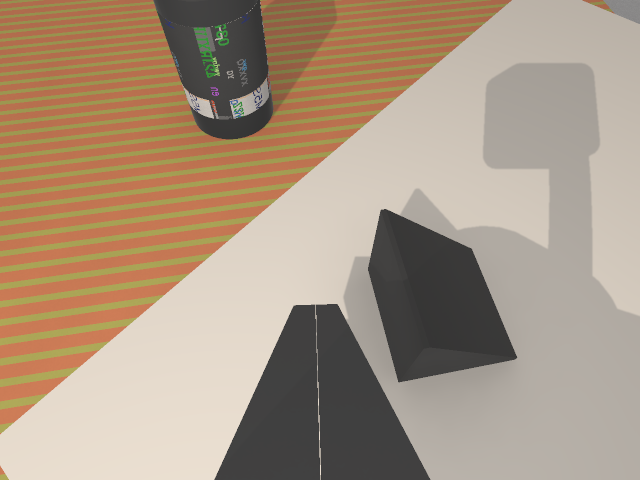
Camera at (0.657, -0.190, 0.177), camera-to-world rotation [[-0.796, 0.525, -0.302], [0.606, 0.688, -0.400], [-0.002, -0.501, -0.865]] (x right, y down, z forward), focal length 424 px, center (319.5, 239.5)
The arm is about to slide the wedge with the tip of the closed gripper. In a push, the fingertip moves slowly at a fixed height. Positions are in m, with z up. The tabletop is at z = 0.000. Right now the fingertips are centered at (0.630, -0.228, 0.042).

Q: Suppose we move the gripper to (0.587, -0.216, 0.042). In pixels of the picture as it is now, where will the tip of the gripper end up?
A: (435, 276)

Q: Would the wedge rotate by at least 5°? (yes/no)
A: no

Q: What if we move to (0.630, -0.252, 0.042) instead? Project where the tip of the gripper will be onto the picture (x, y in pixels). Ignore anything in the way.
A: (276, 270)

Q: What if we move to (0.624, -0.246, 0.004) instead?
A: (302, 311)

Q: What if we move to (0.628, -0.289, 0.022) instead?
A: (235, 226)

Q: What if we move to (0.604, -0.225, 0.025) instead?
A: (378, 303)
